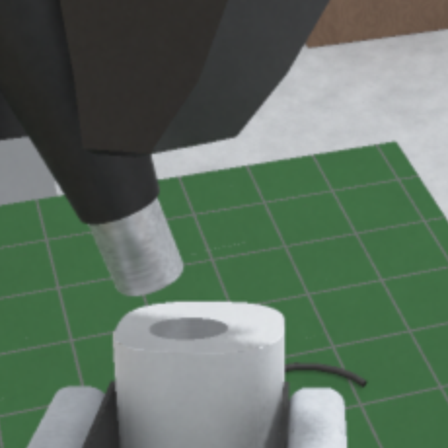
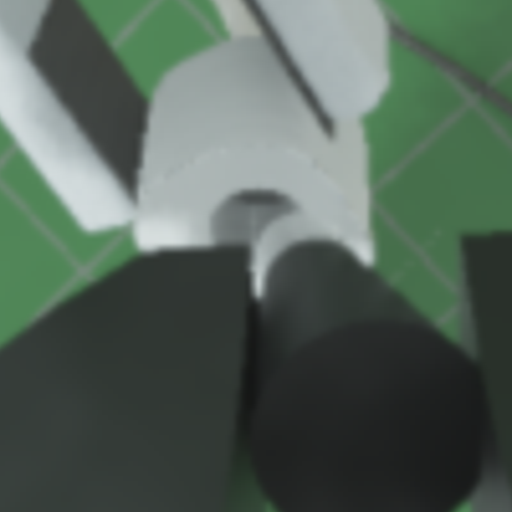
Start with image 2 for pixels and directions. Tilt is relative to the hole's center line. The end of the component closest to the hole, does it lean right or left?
It leans left.
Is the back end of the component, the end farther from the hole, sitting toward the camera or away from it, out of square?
Toward the camera
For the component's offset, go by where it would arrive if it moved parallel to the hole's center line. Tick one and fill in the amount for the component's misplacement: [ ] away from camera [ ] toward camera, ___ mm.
Toward camera, 1.7 mm
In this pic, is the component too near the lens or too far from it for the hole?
Too near
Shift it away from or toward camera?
Away
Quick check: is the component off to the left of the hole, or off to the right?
It's off to the right.
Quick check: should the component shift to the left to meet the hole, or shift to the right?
It should shift to the left.
